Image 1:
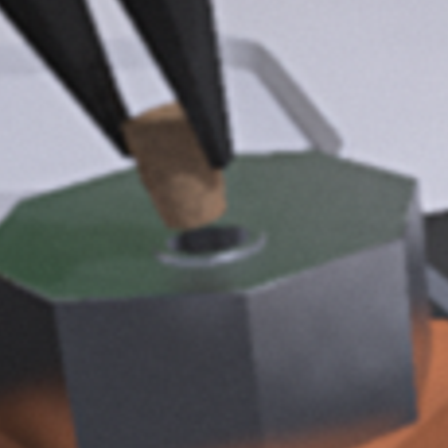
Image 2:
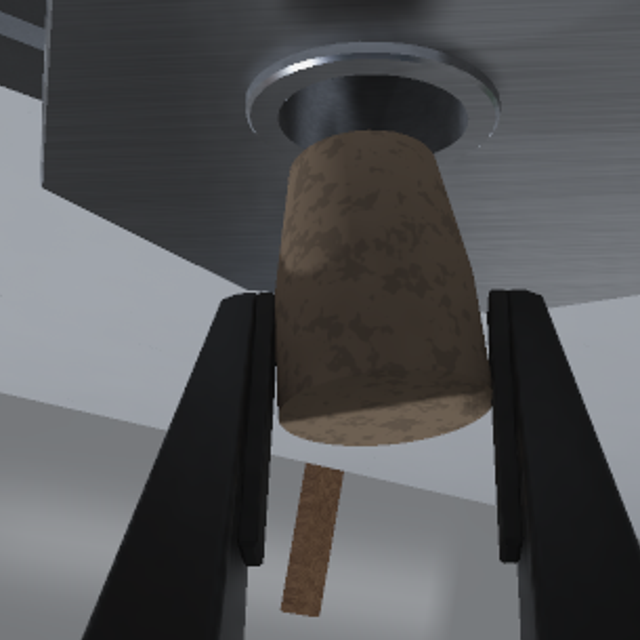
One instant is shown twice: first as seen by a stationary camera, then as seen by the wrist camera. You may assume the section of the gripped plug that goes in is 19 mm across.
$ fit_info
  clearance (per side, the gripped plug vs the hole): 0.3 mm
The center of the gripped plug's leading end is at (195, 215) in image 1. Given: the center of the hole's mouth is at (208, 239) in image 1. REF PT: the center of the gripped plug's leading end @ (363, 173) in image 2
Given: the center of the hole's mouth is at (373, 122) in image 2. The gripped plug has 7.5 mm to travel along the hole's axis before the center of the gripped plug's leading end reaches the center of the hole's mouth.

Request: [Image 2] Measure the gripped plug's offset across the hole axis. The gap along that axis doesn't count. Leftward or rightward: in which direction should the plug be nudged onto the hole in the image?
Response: Rightward

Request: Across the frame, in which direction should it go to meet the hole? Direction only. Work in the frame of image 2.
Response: right

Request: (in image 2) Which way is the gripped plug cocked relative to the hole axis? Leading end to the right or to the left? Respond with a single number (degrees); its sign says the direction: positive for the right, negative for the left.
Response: -5

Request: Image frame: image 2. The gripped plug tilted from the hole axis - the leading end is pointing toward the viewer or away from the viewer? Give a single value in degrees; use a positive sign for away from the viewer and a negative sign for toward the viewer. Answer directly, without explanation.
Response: 8

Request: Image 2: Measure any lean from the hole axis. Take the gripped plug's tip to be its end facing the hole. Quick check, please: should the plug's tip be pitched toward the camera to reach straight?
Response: Yes

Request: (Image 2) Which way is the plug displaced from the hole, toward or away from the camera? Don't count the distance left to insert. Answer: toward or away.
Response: toward

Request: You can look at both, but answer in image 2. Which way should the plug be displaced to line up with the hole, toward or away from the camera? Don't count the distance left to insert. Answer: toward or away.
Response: away

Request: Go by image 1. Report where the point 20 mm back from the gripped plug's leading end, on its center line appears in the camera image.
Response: (171, 136)

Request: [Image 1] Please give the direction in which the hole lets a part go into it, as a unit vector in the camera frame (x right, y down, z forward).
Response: [0.12, 0.93, 0.35]

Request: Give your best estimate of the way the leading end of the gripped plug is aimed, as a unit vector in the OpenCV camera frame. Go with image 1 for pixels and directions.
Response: [0.27, 0.88, 0.38]

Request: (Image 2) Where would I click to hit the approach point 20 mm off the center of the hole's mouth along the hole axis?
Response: (374, 311)

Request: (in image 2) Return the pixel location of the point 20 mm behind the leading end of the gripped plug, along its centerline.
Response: (382, 363)

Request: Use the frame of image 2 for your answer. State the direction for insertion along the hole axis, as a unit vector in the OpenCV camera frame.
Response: [-0.01, -0.99, 0.13]

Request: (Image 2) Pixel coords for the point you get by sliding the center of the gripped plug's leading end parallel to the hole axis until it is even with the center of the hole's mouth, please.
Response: (363, 100)

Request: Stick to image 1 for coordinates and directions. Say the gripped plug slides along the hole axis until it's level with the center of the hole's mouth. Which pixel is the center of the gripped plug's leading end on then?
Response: (199, 246)
